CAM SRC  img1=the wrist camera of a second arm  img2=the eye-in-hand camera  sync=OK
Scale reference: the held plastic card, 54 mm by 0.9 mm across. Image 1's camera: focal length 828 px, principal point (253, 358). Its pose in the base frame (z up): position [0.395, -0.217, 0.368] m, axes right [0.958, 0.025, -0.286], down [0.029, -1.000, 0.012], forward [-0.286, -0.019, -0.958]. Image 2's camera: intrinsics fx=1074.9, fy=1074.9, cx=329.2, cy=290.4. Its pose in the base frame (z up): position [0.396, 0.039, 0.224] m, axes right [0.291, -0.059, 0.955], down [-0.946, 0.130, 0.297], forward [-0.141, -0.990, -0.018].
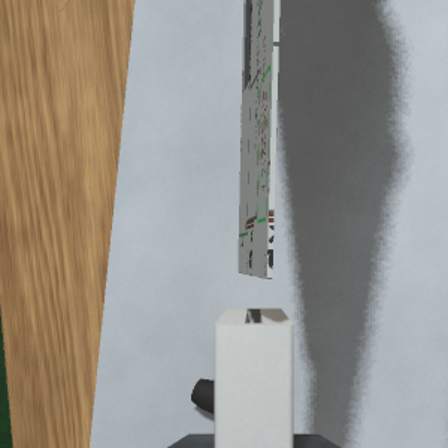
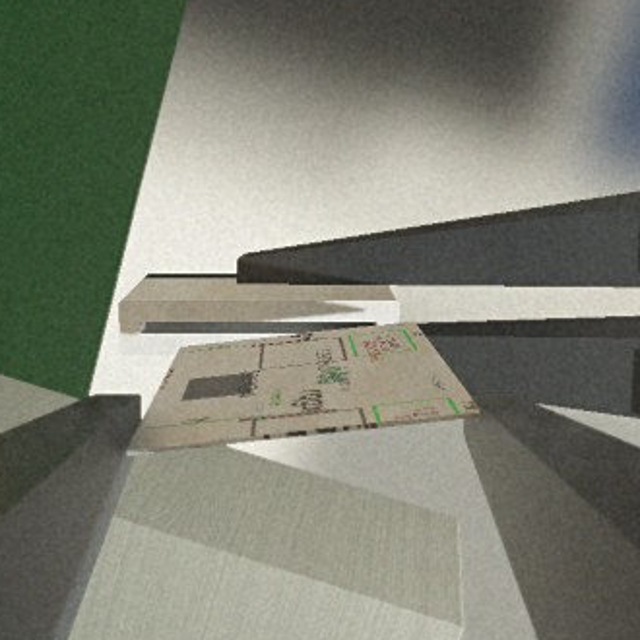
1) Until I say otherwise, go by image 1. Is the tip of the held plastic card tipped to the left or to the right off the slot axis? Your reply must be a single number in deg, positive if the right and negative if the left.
-1
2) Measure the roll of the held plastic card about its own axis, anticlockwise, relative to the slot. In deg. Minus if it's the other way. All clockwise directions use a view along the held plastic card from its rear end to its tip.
+6
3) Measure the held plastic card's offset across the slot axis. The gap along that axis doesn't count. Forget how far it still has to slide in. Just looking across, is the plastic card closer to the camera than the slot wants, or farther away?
closer
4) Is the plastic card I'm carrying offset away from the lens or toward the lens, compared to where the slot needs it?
It's offset toward the lens.
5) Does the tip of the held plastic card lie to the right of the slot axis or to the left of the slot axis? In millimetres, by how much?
0.3 mm left
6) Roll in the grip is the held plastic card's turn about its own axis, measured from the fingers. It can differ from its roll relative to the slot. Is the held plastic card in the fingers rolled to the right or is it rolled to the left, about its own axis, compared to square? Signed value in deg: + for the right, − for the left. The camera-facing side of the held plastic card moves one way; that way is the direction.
+6
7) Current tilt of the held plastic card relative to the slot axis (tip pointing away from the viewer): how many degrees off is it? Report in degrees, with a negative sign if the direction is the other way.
+1
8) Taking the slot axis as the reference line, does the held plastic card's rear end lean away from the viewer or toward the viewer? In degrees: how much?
1° toward
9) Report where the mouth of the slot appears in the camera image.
(253, 315)
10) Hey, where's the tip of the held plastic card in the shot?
(252, 275)
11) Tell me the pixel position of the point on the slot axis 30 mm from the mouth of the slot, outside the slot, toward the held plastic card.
(253, 165)
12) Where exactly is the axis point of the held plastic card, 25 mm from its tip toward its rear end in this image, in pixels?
(255, 142)
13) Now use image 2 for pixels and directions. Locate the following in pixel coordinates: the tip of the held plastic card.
(297, 335)
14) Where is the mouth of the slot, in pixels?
(259, 327)
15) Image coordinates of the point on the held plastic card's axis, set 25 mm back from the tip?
(299, 356)
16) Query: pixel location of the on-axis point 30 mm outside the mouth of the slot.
(253, 354)
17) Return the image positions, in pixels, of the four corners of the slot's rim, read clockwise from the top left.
(140, 321), (377, 321), (377, 333), (140, 334)
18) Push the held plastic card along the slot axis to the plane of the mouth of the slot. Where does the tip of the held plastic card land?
(297, 328)
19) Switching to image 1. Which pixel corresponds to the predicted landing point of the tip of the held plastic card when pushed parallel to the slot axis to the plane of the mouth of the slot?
(252, 317)
